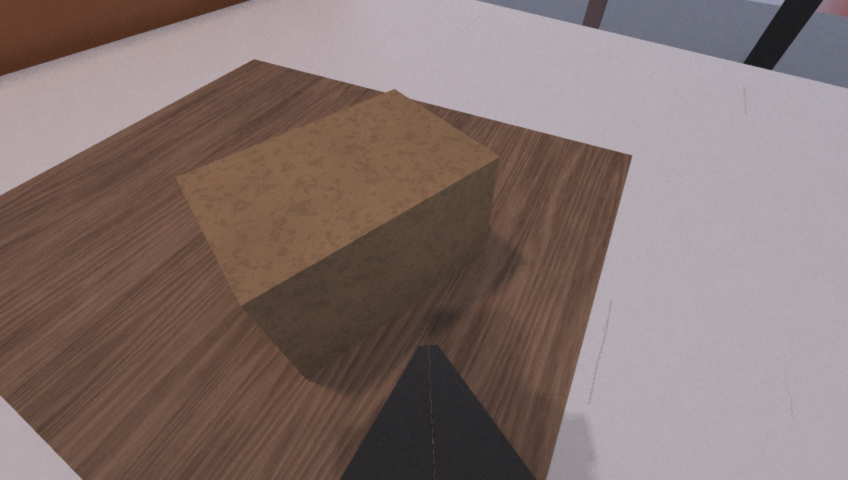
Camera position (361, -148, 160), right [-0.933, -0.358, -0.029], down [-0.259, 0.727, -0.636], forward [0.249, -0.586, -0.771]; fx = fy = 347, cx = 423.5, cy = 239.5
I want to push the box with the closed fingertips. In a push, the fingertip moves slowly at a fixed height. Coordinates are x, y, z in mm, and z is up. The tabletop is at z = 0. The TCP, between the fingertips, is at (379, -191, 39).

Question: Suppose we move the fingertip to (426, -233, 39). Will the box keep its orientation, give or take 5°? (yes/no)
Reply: yes
